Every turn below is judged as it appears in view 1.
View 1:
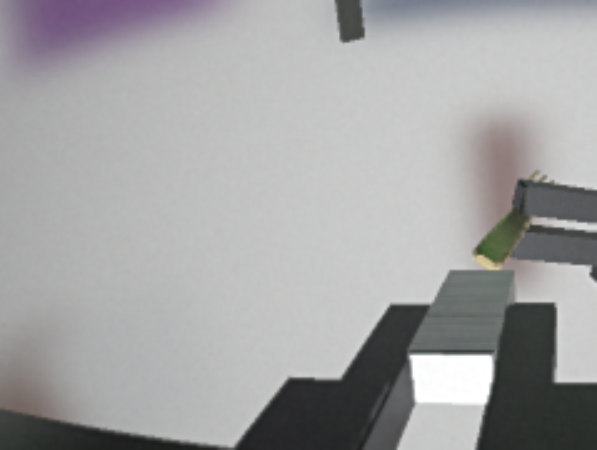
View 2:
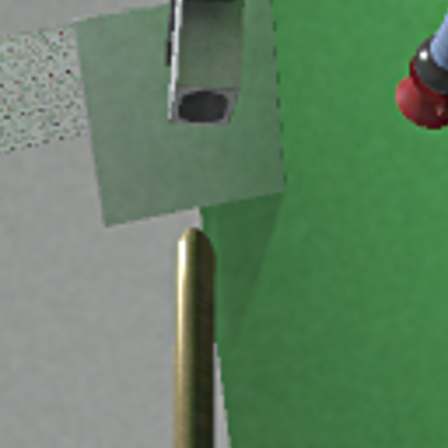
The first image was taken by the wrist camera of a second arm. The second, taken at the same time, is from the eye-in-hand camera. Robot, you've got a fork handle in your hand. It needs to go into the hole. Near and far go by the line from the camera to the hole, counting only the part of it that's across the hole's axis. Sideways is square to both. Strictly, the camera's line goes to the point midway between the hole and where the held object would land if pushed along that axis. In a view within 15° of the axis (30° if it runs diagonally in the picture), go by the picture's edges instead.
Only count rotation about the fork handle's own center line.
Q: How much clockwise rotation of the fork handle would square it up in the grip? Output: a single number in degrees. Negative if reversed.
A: -18.7
